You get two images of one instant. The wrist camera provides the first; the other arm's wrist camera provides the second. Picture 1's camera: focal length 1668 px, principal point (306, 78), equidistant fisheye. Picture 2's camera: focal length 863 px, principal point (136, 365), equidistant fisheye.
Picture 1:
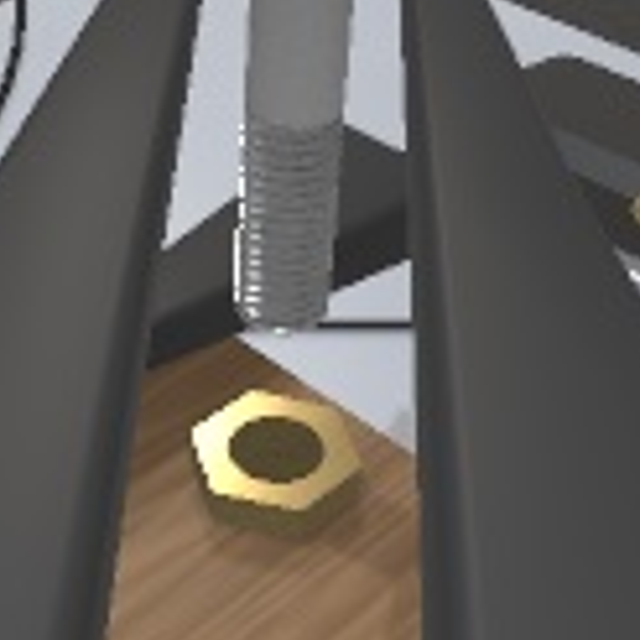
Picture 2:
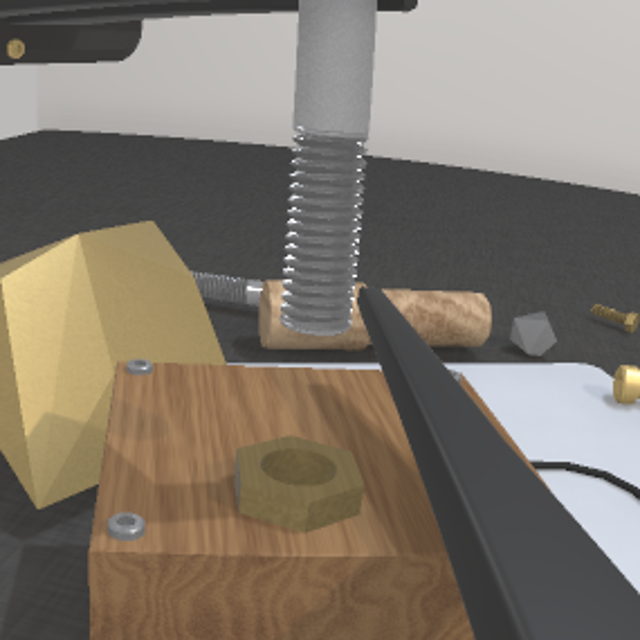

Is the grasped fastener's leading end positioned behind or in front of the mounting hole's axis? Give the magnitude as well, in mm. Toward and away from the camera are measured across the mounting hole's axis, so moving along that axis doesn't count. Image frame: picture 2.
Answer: 0.8 mm behind
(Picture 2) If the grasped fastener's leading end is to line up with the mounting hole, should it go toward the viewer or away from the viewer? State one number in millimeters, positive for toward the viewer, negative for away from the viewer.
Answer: 0.8
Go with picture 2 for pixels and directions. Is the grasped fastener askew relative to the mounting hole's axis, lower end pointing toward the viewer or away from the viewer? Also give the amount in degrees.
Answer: 1° toward
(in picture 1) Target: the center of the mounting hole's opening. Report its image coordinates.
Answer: (276, 448)
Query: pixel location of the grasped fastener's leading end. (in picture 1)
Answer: (281, 306)
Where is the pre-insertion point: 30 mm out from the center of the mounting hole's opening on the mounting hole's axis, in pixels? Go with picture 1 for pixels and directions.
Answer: (289, 276)
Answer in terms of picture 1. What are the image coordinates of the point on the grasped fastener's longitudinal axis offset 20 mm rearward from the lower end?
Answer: (289, 177)
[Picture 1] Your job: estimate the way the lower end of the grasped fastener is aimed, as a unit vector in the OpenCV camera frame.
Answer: [-0.06, 0.85, 0.53]
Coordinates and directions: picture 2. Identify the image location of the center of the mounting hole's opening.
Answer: (298, 466)
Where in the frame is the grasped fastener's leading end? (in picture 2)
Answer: (315, 324)
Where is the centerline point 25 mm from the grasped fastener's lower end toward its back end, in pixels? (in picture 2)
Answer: (328, 168)
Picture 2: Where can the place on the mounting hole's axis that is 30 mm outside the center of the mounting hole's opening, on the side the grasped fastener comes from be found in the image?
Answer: (316, 297)
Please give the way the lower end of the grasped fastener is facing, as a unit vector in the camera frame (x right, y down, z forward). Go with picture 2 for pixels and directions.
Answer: [-0.02, 0.93, 0.37]
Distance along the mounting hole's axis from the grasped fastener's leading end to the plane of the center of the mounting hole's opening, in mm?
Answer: 25.4 mm
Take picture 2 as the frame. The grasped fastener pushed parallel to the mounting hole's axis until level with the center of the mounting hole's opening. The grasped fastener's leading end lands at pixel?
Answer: (300, 464)
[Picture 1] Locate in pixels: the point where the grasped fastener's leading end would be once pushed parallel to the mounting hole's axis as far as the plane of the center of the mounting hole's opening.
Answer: (270, 450)
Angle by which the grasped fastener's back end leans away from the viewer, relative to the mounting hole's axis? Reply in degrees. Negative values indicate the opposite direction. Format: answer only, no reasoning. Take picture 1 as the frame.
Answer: 0
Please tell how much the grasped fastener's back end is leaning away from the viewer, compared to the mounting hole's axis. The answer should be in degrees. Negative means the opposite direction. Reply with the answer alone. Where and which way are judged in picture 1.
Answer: 0
